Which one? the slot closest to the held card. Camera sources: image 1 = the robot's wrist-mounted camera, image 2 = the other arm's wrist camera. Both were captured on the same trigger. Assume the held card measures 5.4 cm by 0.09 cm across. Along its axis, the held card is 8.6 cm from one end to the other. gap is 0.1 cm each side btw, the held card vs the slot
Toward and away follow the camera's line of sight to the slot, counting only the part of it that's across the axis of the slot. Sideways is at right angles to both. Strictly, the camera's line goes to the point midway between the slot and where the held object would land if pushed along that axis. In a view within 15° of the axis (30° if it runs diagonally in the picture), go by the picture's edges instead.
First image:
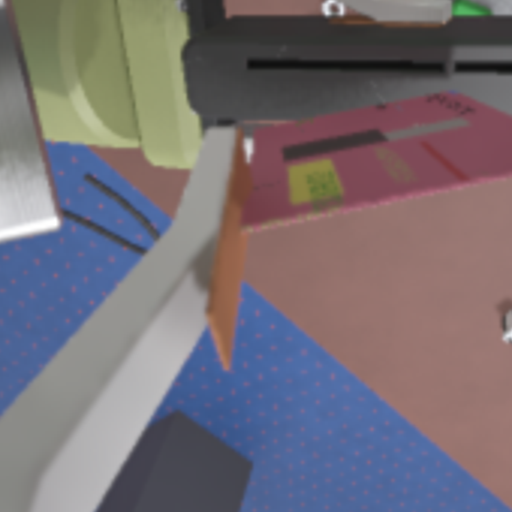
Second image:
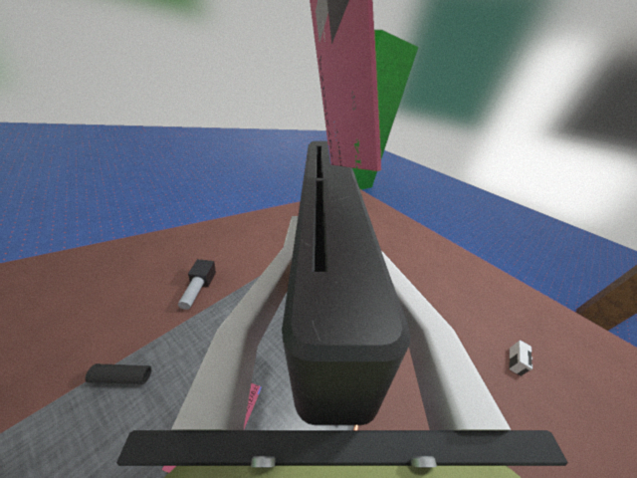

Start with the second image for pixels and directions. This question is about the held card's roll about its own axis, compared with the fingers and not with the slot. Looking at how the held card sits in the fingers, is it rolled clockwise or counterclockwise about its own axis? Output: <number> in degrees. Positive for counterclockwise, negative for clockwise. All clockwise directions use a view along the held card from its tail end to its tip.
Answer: 9
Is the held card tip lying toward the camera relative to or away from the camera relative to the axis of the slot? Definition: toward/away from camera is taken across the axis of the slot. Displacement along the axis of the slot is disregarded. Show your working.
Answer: The second image: tip at [347, 166], slot at [319, 212]
The first image: tip at [355, 110], slot at [343, 65]
Let g be the gap along the axis, d the offset away from the second image's camera, and s the offset to the right in the second image
s ≈ 8.5 mm
In the second image it looks 14.5 mm out along the axis: 0.87 g + 0.5 d - 0.03 s = 14.5
In the first image it looks 9.5 mm across the axis (right is positive): 0.84 d + 0.54 s = 9.5
Solving: g = 13.6 mm, d = 5.8 mm
Final answer: Away
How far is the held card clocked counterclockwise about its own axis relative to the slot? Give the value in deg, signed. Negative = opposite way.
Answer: 9
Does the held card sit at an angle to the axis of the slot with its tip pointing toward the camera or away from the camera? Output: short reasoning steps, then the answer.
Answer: If it were straight, the held card would be seen about 71° from end-on
It's seen about 86° from end-on
Its tail end leans 86 - 71 = 15° away from the camera, so its tip points toward the camera
Final answer: Toward
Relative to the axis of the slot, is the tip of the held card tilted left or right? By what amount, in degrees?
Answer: 10° right
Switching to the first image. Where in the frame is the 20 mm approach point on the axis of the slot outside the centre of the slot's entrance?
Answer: [330, 83]
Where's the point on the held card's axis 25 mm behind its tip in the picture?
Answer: [367, 125]
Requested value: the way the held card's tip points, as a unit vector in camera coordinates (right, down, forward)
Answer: [-0.14, -0.28, 0.95]
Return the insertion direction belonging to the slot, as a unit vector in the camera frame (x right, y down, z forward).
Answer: [0.13, -0.43, 0.90]
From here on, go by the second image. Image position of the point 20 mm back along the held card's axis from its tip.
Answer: [339, 95]
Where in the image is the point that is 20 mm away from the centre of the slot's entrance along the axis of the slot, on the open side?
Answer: [319, 151]
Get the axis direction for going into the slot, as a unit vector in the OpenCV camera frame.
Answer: [0.00, 0.80, 0.60]
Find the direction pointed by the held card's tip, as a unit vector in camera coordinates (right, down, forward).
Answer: [0.15, 0.92, 0.35]
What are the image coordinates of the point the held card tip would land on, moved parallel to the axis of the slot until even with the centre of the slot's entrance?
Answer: [344, 204]
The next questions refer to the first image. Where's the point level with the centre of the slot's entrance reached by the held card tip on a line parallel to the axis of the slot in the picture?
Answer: [362, 96]
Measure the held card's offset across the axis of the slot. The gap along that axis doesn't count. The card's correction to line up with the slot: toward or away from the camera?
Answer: Toward
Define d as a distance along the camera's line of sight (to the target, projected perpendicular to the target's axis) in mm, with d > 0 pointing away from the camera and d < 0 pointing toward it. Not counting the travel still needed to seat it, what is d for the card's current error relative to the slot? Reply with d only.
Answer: 4.7
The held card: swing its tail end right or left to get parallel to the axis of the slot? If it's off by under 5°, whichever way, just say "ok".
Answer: Left
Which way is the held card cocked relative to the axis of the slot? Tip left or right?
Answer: Left
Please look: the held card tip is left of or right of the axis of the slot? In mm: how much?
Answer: 9.1 mm right
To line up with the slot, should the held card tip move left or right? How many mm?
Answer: 9.1 mm left
